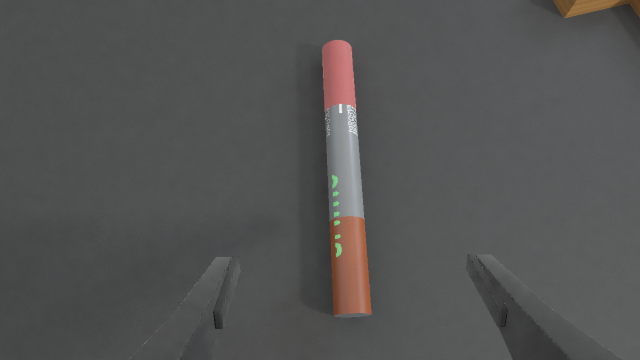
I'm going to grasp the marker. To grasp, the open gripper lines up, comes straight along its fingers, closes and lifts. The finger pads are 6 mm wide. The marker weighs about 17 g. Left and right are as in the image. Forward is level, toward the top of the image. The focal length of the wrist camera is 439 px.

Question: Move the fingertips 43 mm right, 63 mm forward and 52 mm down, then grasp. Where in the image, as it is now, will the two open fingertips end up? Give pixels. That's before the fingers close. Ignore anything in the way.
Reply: (355, 158) and (506, 157)

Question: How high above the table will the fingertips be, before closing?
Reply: 8 mm

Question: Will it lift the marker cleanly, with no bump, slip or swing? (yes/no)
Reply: no
